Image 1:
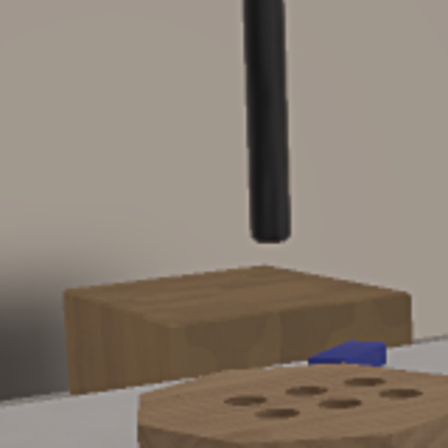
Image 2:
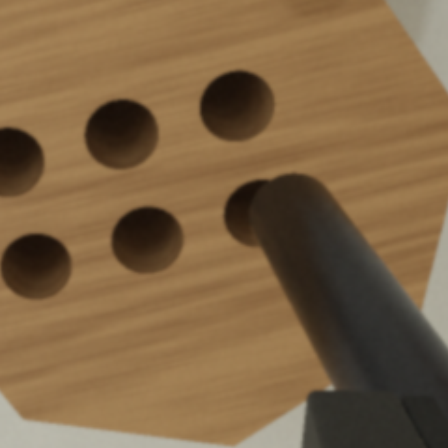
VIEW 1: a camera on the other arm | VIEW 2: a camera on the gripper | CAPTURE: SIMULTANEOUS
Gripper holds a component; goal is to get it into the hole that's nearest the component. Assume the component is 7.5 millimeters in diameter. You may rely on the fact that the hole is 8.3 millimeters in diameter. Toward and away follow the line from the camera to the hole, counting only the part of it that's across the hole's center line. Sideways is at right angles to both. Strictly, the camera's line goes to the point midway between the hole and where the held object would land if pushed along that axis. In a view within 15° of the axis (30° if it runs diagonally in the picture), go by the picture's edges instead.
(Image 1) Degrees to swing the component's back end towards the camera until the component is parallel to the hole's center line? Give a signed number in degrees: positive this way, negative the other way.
-3
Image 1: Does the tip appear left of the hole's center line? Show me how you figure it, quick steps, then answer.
Tip at (270, 241), hole at (277, 413)
Gap along the axis ≈ 31.8 mm
Pushed straight in, it lands at (281, 413)
Its miss has a component of 4.4 px right
Scale that way ≈ 5.5 px/mm
Offset = 4.4 / 5.5 = 0.8 mm
Final answer: no
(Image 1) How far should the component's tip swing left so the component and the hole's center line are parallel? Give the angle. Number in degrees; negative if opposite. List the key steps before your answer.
Tip at (270, 241)
30 mm back along its center line: (265, 74)
If it were straight, that would be at (260, 74)
The difference has a component of 4.9 px right
At about 5.64 px/mm, that's 4.9 / 5.64 = 0.9 mm
Its back end leans asin(0.9 / 30) = 2° that way, so its tip points left
Final answer: -2
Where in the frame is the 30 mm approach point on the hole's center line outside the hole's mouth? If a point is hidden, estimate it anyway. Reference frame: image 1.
(267, 251)
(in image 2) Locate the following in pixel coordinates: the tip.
(290, 211)
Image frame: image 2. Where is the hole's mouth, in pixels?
(237, 106)
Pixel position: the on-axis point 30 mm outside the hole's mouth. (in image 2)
(295, 203)
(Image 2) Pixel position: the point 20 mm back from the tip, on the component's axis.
(344, 296)
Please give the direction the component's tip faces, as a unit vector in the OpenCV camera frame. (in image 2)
[0.03, -0.24, 0.97]
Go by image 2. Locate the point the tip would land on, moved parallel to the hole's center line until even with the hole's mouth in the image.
(229, 107)
